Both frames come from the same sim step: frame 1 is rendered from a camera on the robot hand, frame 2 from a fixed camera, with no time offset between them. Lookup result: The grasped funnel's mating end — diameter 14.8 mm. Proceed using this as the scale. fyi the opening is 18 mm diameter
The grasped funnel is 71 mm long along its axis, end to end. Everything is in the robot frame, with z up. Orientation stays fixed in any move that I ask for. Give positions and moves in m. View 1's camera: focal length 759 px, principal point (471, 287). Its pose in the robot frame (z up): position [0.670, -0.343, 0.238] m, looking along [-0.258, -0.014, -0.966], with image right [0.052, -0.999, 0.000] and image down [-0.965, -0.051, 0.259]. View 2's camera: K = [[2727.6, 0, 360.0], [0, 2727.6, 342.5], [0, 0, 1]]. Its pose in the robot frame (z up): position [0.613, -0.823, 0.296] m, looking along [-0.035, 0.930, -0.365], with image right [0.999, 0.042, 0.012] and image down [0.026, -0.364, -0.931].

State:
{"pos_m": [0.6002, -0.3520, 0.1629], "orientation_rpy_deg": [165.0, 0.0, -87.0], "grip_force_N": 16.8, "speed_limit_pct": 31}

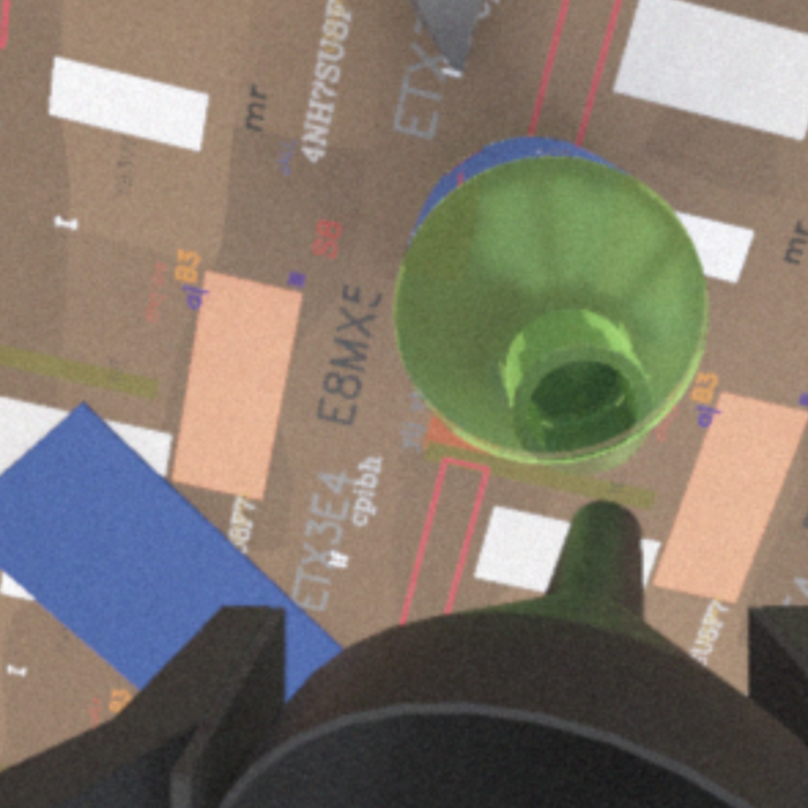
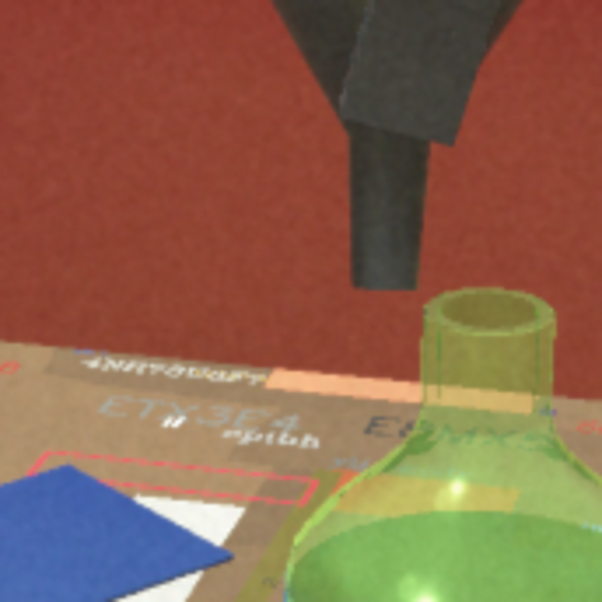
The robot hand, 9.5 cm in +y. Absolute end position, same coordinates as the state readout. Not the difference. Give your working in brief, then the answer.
Now at [0.6002, -0.3520, 0.1629]
Move by [0.0000, 0.0950, 0.0000]
x: 0.6002 + 0.0000 = 0.6002
y: -0.3520 + 0.0950 = -0.2570
z: 0.1629 + 0.0000 = 0.1629
Answer: [0.6002, -0.2570, 0.1629]
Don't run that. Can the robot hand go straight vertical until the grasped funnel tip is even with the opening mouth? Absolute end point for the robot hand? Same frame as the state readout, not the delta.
[0.6002, -0.3520, 0.1574]
